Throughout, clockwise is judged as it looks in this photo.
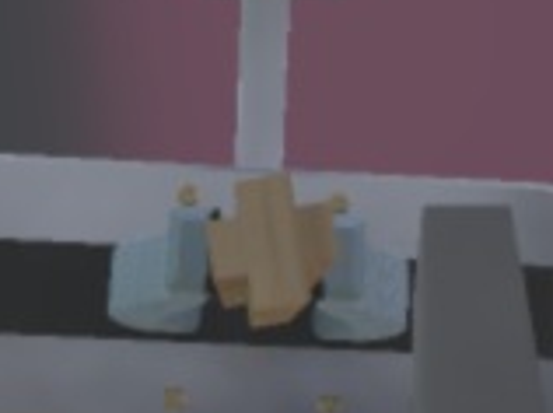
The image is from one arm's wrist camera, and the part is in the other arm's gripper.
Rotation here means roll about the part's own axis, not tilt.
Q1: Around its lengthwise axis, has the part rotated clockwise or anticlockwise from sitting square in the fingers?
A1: Anticlockwise
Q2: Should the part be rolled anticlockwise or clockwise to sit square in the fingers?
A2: Clockwise
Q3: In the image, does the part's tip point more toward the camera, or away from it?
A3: Toward
